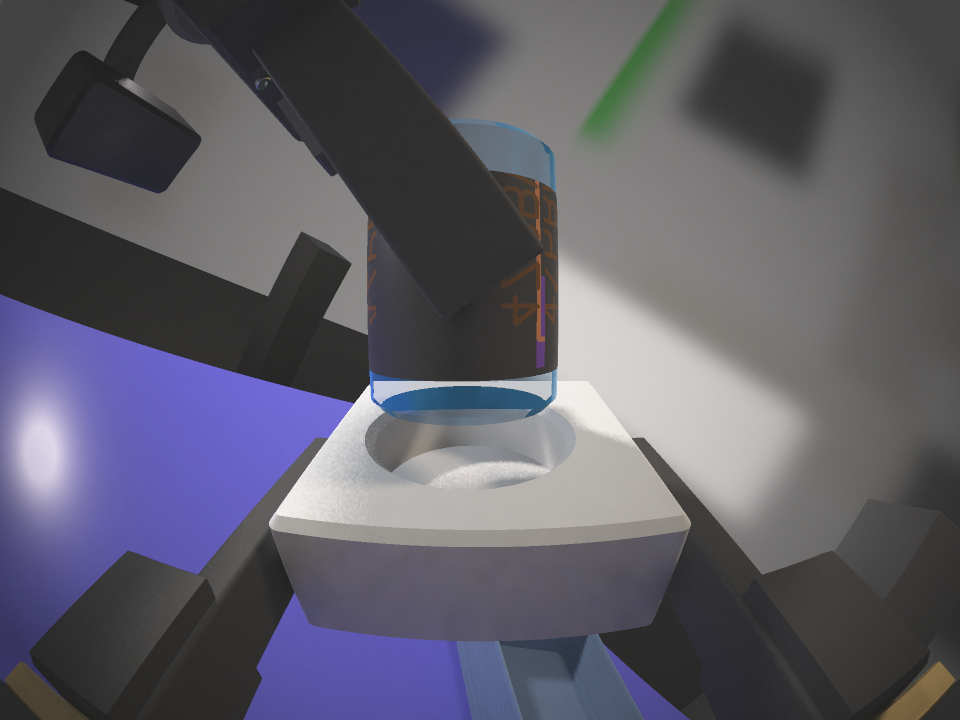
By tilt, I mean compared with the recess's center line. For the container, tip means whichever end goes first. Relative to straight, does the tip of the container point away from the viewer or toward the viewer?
toward

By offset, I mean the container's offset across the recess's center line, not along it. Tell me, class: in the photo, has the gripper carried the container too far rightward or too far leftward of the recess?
It has carried it too far leftward.

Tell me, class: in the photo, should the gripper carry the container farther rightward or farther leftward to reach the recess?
It should carry it farther rightward.
